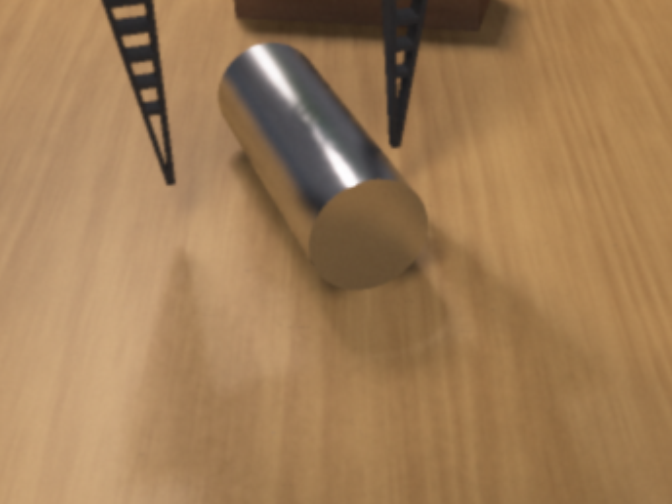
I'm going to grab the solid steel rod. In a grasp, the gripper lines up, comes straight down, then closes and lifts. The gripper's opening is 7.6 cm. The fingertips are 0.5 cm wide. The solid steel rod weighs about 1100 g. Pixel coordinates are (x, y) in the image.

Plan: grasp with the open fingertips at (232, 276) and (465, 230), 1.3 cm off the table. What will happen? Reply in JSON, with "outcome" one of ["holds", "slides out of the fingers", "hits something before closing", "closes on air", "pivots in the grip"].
{"outcome": "pivots in the grip"}
